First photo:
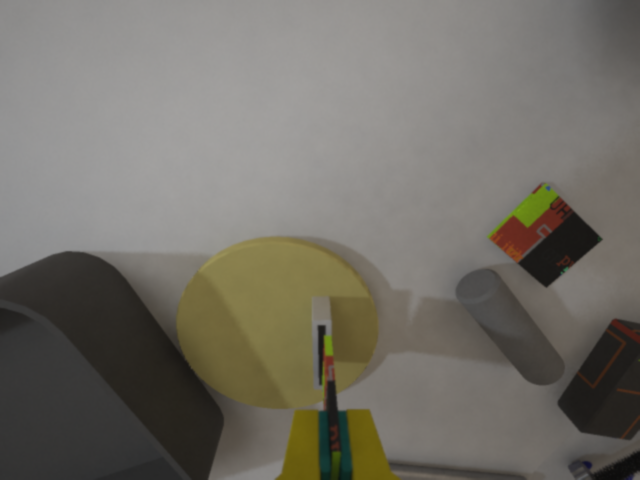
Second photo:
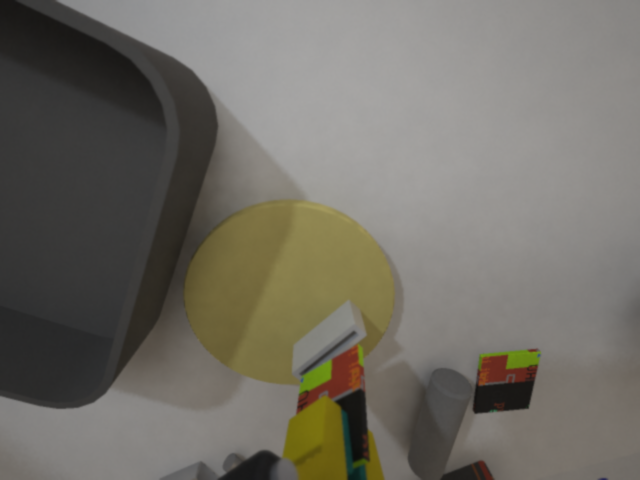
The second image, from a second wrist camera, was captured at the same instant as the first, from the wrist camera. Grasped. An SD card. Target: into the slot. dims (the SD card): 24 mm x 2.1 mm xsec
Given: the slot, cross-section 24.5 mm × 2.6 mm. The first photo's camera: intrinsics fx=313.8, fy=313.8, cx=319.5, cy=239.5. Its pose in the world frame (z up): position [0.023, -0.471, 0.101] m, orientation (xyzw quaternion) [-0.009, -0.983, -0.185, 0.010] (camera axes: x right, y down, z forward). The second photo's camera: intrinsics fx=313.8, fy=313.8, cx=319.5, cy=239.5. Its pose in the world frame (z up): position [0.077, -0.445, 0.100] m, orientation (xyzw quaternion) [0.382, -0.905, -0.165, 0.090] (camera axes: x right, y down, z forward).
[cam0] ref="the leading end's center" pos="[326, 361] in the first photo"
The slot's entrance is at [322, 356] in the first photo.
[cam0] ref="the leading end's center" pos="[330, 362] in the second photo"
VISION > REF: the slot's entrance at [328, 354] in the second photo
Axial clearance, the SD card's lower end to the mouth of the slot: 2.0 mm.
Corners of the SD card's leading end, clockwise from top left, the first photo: [324, 335], [331, 334], [328, 385], [322, 385]
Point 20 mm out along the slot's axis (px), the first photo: [324, 410]
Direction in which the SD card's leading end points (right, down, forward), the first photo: [-0.04, -0.50, 0.86]
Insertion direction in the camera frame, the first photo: [-0.02, -0.36, 0.93]
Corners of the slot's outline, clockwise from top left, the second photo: [298, 373], [354, 330], [359, 335], [304, 378]
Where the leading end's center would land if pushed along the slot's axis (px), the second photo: [330, 357]
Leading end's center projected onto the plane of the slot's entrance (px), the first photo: [326, 357]

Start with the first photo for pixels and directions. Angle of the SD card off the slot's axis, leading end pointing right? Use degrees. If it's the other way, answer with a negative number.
0

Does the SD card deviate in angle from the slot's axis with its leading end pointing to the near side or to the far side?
Near side

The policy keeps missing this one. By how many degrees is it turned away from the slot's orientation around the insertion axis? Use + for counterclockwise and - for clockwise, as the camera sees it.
-2°

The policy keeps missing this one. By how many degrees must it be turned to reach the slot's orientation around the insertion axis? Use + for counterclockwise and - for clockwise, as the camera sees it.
2°

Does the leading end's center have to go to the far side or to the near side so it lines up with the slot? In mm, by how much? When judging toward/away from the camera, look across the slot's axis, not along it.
Near side, 0.4 mm

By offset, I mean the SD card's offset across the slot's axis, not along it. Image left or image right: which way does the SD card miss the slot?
Image right

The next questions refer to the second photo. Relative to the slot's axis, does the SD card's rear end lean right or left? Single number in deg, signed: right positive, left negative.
-7

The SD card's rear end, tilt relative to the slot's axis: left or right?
Left
